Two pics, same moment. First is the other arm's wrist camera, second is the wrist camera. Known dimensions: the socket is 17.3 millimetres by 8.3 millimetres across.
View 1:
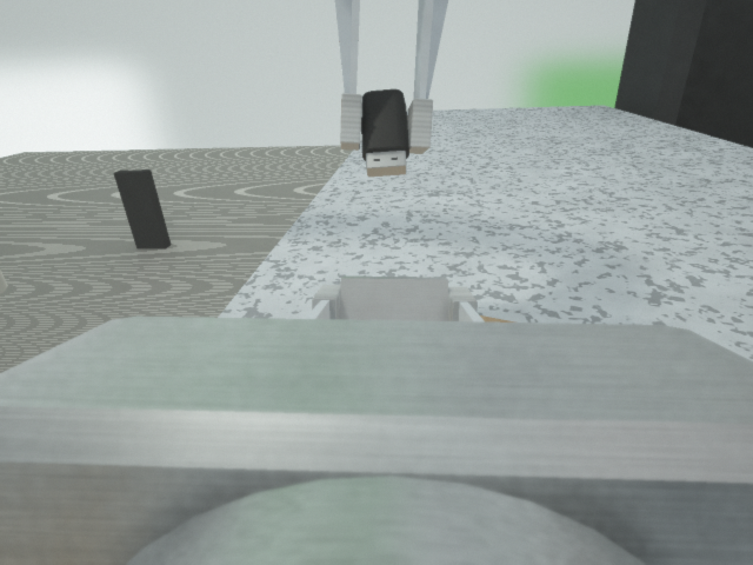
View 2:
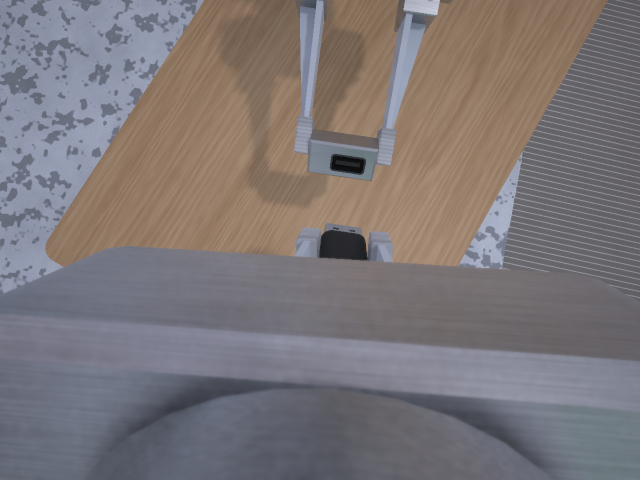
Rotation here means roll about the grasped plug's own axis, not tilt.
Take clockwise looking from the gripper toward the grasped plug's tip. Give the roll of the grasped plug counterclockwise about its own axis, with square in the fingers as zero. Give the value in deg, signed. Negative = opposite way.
-9
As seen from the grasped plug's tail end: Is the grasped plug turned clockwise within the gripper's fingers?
yes
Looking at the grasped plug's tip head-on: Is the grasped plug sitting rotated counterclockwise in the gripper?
yes
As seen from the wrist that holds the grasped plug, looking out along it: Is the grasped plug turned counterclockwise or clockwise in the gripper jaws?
clockwise
